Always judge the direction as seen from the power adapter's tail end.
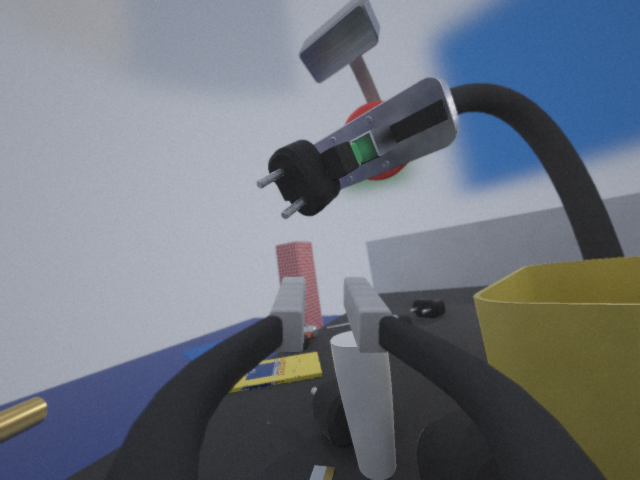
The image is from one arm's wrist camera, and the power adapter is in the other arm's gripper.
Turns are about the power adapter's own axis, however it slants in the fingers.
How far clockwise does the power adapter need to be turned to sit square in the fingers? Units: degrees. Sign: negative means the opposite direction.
-12

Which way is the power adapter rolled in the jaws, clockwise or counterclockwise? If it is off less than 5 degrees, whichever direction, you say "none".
clockwise
